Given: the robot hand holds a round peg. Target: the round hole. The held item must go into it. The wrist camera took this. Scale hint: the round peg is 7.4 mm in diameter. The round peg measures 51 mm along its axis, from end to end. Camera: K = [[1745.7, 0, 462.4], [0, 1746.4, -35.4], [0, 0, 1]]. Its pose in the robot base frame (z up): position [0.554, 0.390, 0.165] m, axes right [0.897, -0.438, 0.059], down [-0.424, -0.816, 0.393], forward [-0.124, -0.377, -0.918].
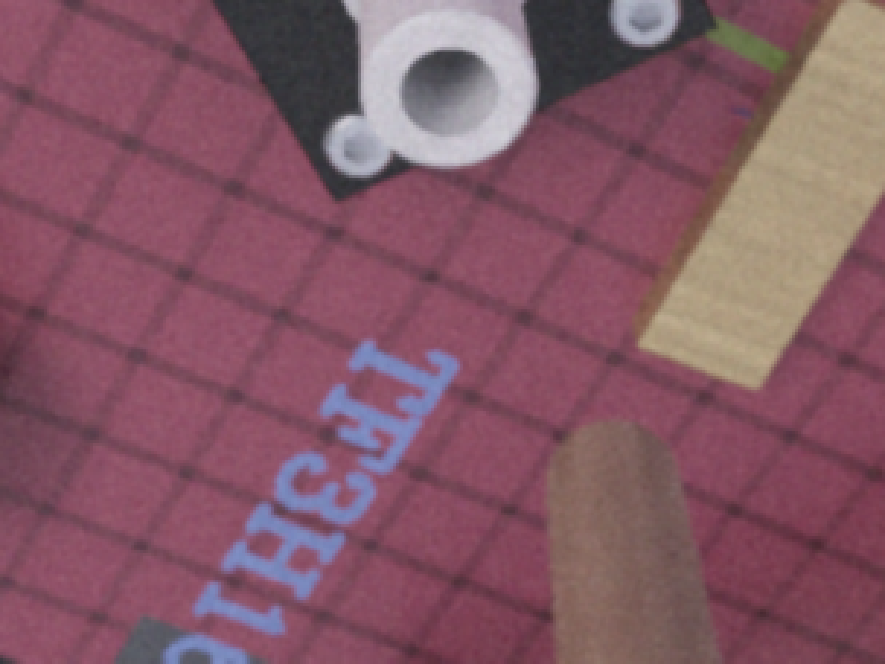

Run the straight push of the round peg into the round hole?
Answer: Not yet. Swing the round peg's tail end 2.5° to the right and 14.1° away from the viewer, pivoting on its tip. Shift the round peg 6 mm to the left and 5 mm toward the viewer. Then guide it straight in.
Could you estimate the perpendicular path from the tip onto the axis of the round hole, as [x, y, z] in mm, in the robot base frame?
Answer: [-4.7, 6.2, 0.0]
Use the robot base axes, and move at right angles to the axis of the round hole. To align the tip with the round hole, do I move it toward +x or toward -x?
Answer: -x
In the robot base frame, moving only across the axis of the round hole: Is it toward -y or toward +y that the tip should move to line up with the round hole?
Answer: +y
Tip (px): (612, 482)
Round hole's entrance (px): (449, 92)
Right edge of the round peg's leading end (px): (678, 473)
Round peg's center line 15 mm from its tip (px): (633, 628)
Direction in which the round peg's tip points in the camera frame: [0.02, -0.17, 0.99]
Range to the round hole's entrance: 13.3 cm
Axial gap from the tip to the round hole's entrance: 41 mm
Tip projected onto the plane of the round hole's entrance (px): (540, 130)
